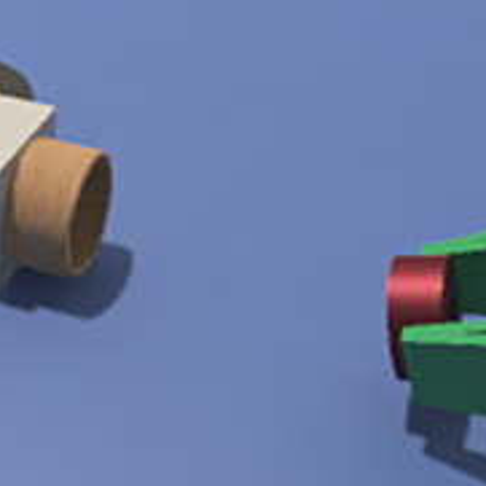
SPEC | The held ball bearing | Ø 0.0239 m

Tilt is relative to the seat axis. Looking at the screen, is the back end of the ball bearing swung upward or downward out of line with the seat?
upward

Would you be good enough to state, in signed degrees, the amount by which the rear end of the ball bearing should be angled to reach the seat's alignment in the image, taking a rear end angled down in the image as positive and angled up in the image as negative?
+14.6°

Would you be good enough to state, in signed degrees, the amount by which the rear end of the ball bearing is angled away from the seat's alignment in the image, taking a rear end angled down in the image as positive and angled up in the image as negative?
-14.6°

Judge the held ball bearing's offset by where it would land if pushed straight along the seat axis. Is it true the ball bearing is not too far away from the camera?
Yes

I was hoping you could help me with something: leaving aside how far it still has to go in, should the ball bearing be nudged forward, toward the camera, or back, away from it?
back

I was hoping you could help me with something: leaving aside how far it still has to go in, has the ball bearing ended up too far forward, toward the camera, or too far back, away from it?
forward

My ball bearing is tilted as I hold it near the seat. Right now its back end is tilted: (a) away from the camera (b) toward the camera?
b

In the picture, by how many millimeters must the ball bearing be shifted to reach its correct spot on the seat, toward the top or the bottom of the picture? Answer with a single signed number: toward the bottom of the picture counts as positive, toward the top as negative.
-4.8 mm
